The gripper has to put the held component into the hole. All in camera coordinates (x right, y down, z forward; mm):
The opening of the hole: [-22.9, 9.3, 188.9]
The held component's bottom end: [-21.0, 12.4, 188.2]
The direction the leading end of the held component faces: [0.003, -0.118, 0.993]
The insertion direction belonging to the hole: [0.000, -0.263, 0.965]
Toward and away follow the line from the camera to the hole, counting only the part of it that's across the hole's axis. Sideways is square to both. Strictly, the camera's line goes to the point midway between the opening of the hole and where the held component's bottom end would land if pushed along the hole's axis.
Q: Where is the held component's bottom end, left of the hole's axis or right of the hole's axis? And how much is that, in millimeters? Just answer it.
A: 2.8 mm right
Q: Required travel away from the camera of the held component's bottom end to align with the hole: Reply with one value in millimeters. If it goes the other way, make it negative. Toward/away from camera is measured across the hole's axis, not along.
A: -2.0
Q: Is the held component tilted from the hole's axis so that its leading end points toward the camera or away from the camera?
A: Away
